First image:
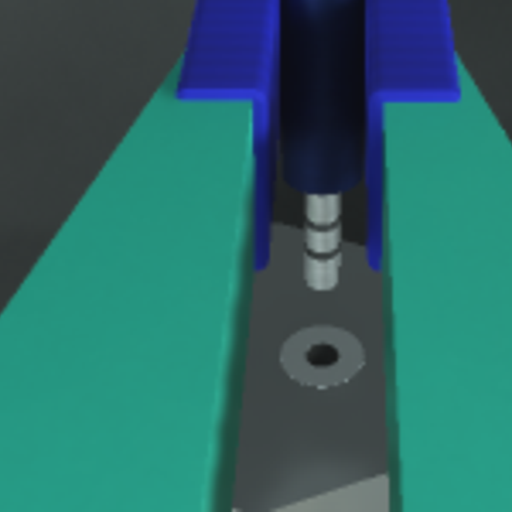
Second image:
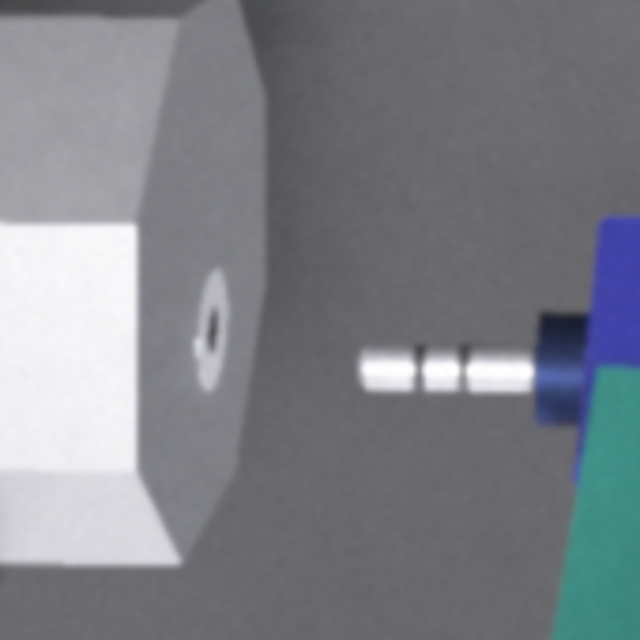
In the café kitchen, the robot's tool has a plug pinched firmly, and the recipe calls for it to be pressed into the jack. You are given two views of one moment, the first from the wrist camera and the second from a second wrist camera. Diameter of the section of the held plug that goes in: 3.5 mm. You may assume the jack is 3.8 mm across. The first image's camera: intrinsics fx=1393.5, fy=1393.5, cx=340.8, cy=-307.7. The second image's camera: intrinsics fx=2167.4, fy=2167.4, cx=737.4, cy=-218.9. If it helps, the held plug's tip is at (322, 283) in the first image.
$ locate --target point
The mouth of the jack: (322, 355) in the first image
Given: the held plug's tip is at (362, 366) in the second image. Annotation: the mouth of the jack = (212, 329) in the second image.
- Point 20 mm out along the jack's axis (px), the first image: (322, 202)
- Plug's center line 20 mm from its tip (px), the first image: (322, 119)
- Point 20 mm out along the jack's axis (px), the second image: (460, 333)
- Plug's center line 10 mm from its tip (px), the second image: (488, 367)
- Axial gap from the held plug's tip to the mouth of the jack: 12.7 mm
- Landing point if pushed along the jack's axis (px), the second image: (202, 364)
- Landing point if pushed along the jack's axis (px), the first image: (322, 381)
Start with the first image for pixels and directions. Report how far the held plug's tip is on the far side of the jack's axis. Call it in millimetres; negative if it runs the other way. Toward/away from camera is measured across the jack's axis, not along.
-3.9
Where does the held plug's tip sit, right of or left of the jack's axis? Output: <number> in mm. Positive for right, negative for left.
0.0
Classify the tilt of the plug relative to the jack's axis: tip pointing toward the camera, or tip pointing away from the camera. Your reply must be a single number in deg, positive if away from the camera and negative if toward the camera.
0
